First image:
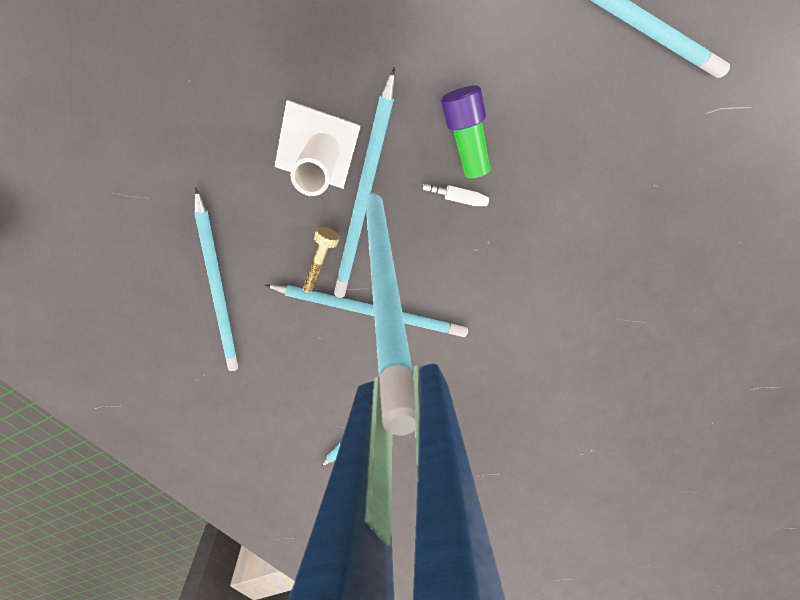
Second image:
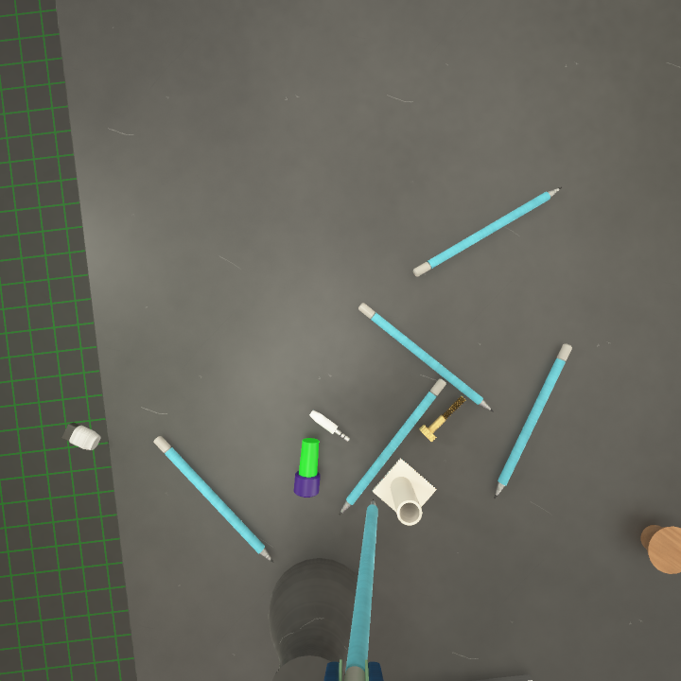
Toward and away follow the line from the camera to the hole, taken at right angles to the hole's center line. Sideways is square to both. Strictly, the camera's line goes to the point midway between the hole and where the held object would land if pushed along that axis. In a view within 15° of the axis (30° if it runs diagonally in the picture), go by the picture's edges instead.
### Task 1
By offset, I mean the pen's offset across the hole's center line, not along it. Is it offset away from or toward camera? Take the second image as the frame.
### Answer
Toward

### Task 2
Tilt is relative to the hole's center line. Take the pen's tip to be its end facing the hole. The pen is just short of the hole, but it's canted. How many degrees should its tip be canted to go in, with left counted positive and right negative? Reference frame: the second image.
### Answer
+6.5°

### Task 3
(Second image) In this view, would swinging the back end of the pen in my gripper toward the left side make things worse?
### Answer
Yes

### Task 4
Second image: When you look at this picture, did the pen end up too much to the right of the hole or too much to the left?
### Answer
left

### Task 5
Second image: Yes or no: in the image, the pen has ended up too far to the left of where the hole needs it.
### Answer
Yes

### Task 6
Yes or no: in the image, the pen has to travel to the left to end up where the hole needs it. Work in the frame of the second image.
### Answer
No
